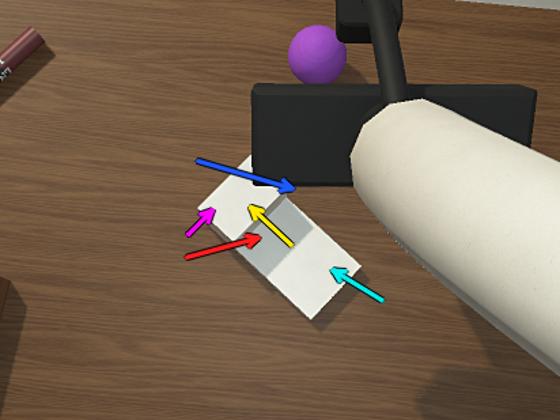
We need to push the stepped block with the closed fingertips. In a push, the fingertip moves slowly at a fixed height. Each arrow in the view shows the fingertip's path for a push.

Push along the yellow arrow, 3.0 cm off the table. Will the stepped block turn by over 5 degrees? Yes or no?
No
